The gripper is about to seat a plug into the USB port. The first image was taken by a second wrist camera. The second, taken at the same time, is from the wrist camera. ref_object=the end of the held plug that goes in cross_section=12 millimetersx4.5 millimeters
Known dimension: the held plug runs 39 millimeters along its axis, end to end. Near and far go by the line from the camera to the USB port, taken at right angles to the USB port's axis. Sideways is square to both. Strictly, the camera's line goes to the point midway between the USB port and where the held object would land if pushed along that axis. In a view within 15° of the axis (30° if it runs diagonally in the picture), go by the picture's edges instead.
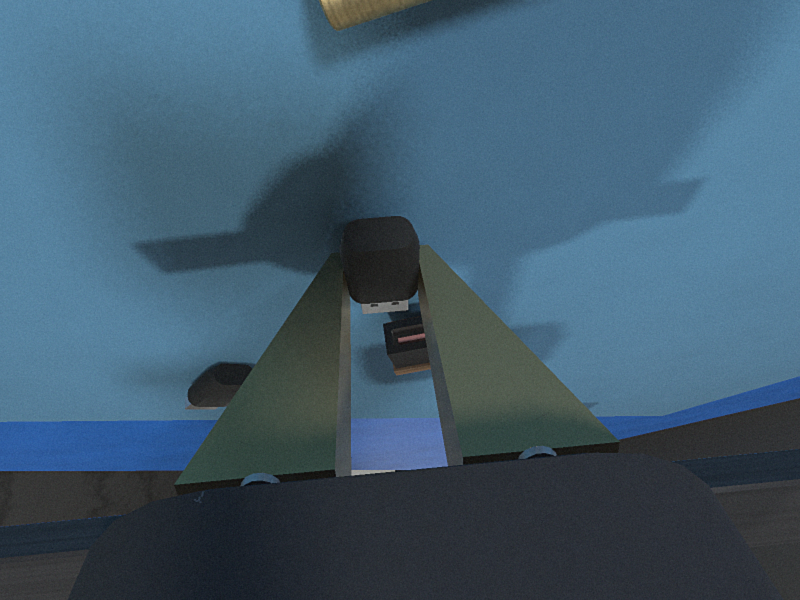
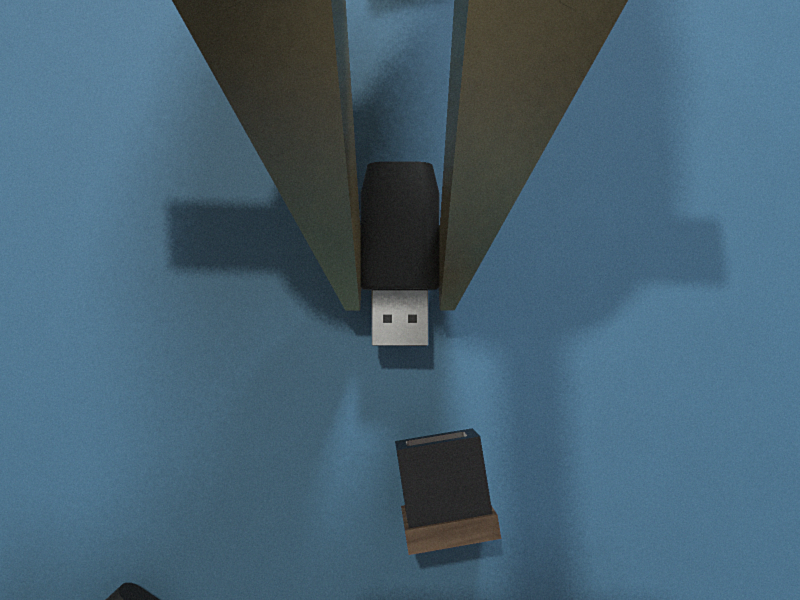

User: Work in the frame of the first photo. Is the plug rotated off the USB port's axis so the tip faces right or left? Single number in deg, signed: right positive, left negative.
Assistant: -8

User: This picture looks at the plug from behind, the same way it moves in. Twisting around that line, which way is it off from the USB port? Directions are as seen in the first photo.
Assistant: Clockwise.

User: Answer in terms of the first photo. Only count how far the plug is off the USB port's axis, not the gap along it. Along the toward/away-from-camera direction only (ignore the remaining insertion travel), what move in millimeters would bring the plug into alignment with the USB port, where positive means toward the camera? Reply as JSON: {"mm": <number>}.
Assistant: {"mm": 3.6}

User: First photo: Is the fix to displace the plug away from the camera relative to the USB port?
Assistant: No
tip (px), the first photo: x=384, y=304
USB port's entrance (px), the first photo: x=413, y=333
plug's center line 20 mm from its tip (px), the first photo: x=381, y=272
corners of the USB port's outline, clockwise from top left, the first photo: x=391, y=329, x=433, y=321, x=436, y=338, x=393, y=346
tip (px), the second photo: x=400, y=345
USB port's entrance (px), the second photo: x=436, y=438
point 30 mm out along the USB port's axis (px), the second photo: x=414, y=297
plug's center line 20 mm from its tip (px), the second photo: x=400, y=252
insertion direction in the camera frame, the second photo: [0.15, 0.99, -0.03]
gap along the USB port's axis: 20.3 mm
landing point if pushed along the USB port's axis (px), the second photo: x=414, y=439
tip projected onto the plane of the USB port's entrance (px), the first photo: x=397, y=328
